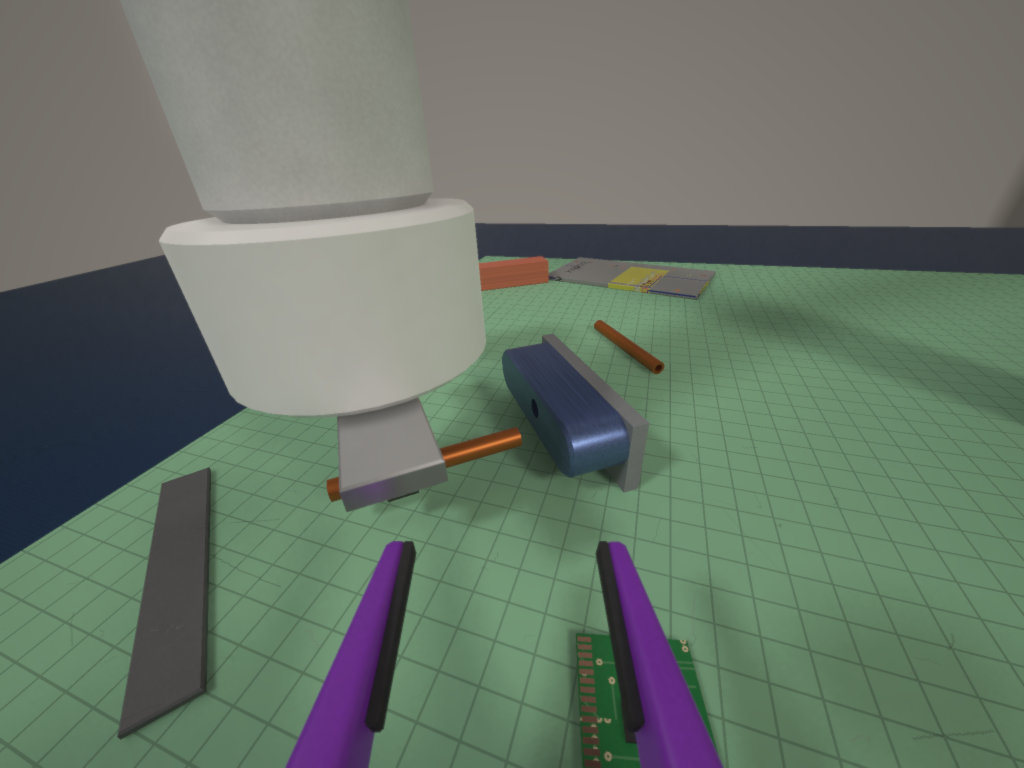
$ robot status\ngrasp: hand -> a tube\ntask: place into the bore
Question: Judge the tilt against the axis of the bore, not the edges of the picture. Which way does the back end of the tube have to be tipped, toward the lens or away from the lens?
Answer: Away from the lens
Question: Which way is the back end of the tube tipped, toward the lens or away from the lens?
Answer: Toward the lens
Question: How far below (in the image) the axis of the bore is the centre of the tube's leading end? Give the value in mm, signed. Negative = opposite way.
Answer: 10
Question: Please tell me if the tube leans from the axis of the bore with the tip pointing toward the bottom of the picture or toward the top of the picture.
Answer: Up
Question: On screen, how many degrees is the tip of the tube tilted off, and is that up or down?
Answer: 3°, up
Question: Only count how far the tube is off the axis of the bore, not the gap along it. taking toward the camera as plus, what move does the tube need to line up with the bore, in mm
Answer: -5 mm
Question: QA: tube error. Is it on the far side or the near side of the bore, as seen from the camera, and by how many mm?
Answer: Near side, 5 mm
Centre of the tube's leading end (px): (518, 436)
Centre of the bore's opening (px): (534, 408)
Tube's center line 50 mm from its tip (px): (394, 472)
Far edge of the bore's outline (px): (532, 409)
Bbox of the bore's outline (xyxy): [531, 398, 538, 418]
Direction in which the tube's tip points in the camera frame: [0.93, -0.23, 0.30]
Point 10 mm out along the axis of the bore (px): (512, 413)
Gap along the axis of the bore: 11 mm
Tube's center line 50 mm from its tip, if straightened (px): (393, 465)
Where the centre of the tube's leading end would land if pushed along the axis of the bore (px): (543, 430)
